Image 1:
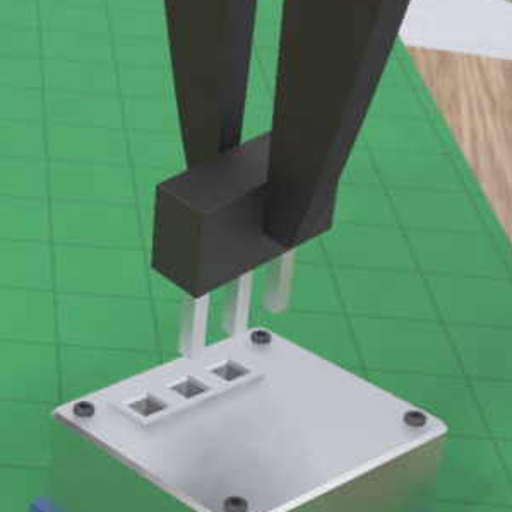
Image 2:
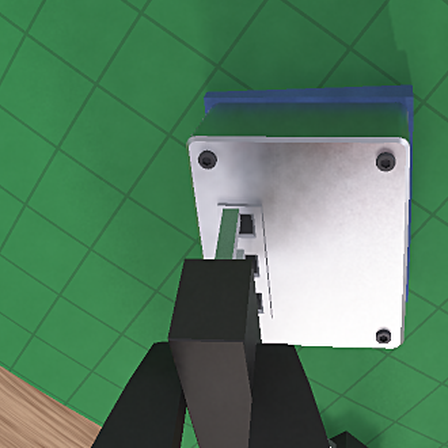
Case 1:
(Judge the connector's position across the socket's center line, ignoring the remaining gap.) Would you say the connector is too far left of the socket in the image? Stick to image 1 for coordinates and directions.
No

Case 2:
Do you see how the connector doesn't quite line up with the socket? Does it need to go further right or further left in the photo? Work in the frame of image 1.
It needs to go further left.

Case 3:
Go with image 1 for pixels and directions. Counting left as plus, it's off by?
-8.0 mm

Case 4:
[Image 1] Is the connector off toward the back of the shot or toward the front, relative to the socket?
Toward the back

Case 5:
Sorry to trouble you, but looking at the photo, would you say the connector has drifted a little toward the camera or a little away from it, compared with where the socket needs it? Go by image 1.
away

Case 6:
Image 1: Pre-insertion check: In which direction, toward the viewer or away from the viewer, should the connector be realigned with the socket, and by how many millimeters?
Toward the viewer, 7.3 mm

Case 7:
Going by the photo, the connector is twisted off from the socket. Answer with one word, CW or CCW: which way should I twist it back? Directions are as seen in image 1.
CCW

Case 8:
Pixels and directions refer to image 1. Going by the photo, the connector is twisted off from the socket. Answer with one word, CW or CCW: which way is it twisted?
CW

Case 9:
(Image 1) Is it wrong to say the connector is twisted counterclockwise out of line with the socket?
Yes

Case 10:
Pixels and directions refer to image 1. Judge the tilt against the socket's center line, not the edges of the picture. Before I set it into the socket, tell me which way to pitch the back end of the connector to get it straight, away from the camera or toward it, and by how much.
Away from the camera by 11°
